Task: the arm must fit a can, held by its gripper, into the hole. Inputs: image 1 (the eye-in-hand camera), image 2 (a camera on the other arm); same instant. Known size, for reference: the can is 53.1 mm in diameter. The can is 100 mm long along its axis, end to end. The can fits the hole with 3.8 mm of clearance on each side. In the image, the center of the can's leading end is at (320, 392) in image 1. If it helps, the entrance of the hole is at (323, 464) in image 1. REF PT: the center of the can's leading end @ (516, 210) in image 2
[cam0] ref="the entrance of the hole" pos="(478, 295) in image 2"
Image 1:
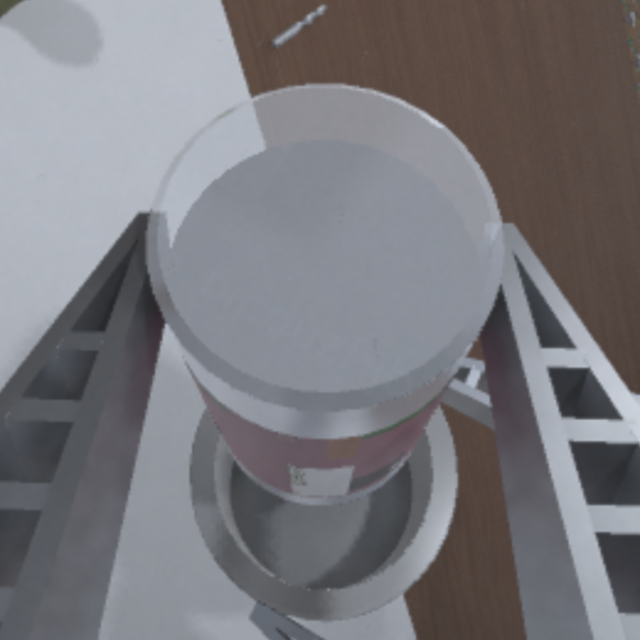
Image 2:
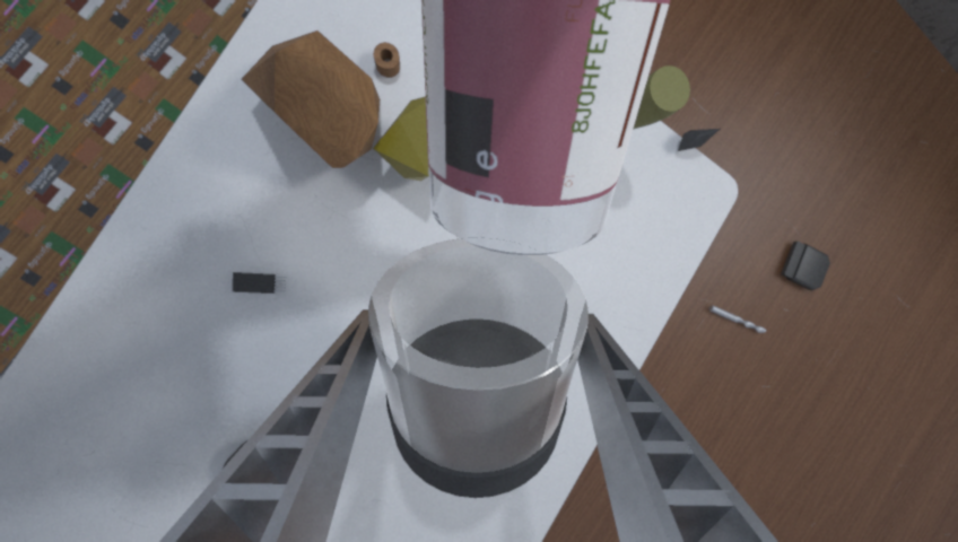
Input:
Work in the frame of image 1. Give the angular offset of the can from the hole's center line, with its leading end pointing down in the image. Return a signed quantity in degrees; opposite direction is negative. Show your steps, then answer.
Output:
Leading end at (320, 392)
50 mm back along its center line: (321, 329)
If it were straight, that would be at (323, 338)
The difference has a component of 8.3 px up in the image
At about 4.94 px/mm, that's 8.3 / 4.94 = 1.7 mm
Its tail end leans asin(1.7 / 50) = 2° that way, so its leading end points down in the image
=> 2
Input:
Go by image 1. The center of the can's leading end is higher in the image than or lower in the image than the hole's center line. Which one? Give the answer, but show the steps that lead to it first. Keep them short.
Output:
Leading end at (320, 392), hole at (323, 464)
Gap along the axis ≈ 29.1 mm
Pushed straight in, it lands at (318, 414)
Its miss has a component of 50.0 px up in the image
Scale that way ≈ 3.74 px/mm
Offset = 50.0 / 3.74 = 13.4 mm
=> Higher
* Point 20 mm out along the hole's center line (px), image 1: (324, 453)
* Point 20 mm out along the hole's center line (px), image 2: (479, 247)
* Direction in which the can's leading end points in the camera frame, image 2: [-0.05, 0.79, 0.61]
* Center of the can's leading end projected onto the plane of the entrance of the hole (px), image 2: (510, 282)
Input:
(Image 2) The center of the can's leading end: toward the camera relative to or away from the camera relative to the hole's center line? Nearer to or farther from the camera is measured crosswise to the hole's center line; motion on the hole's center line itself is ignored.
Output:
Away
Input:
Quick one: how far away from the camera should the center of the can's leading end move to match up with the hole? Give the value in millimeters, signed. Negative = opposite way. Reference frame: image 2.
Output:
-8.0
